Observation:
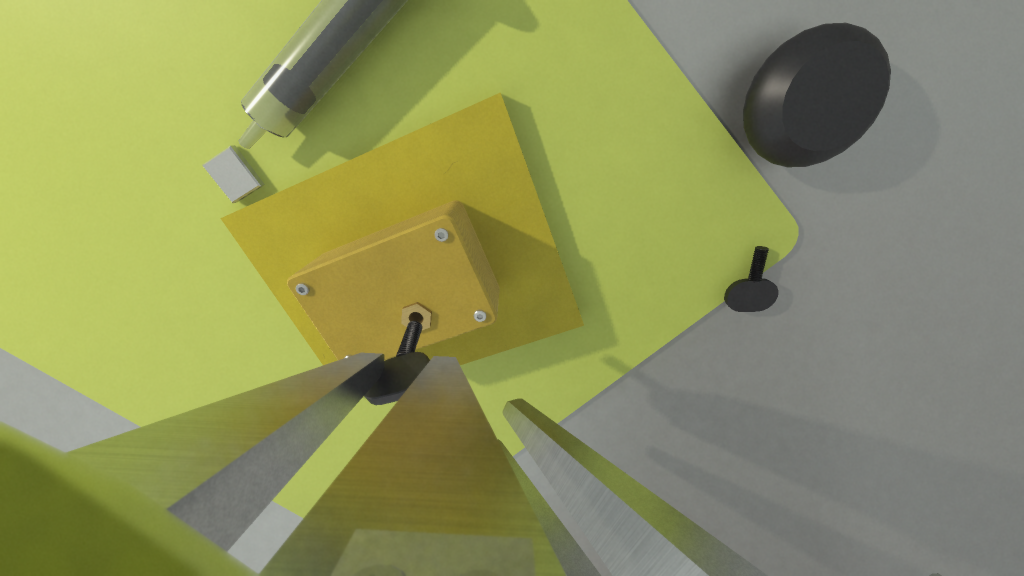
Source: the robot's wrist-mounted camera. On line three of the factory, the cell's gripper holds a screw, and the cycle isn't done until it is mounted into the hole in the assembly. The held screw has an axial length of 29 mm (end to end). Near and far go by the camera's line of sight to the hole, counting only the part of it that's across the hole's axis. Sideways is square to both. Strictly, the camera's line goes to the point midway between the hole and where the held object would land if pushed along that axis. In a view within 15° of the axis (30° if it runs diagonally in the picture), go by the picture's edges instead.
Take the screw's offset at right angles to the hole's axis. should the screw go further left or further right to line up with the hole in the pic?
further left
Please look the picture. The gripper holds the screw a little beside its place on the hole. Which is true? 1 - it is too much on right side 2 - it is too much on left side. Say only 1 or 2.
1
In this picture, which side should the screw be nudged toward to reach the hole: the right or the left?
It should be nudged toward the left.
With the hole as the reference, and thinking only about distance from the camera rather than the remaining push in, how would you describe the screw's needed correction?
Further from the camera
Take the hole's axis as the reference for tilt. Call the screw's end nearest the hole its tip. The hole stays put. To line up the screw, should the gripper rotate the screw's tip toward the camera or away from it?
Rotate the tip 11° away from the camera.
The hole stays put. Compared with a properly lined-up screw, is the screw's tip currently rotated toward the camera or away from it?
The tip is rotated 11° toward the camera.
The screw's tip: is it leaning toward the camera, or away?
toward
